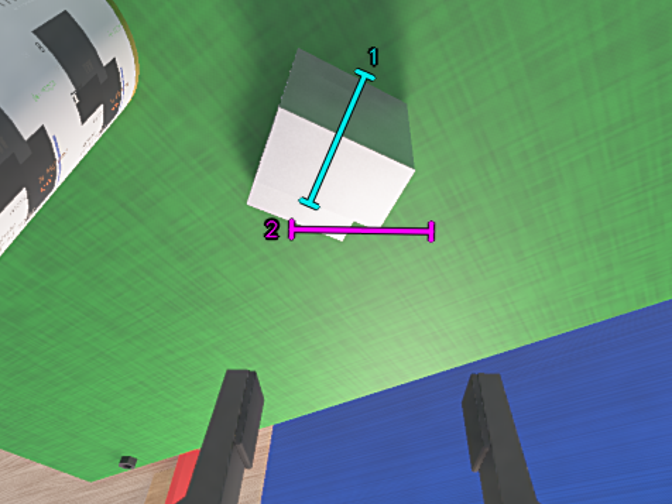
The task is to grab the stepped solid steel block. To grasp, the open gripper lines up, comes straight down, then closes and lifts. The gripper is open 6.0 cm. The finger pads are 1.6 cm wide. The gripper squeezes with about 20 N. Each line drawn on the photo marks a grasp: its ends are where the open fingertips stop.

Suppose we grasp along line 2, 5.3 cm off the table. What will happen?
It slips out as the fingers close.
